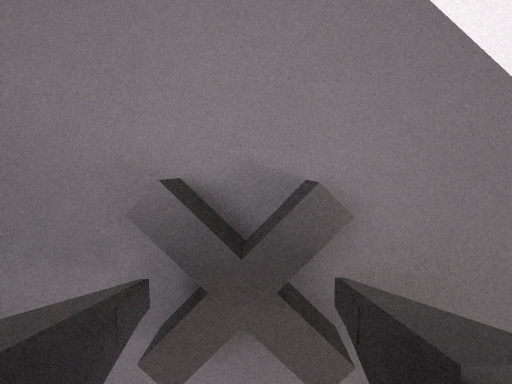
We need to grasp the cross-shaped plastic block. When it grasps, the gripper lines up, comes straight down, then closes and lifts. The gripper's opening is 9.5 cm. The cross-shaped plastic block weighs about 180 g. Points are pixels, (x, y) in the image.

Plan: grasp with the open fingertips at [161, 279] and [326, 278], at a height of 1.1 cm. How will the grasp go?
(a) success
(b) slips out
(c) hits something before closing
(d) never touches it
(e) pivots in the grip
a
